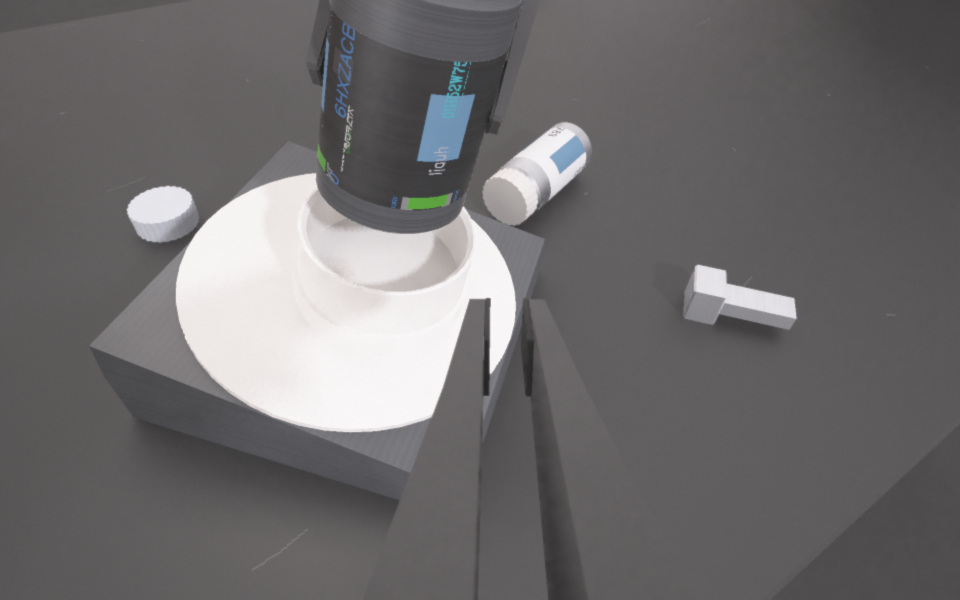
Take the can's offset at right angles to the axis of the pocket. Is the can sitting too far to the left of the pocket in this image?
Yes
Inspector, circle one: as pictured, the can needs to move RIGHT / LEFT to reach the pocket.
Right
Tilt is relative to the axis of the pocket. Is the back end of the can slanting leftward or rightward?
It slants rightward.
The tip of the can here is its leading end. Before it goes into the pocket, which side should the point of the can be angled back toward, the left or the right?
It should be angled back toward the right.
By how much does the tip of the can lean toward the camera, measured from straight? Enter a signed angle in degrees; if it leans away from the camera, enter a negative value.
6°
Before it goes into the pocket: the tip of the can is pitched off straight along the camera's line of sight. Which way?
Toward the lens
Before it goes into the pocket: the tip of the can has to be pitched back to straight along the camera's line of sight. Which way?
Away from the lens
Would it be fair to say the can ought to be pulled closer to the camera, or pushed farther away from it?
pulled
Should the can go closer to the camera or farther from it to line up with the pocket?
Closer
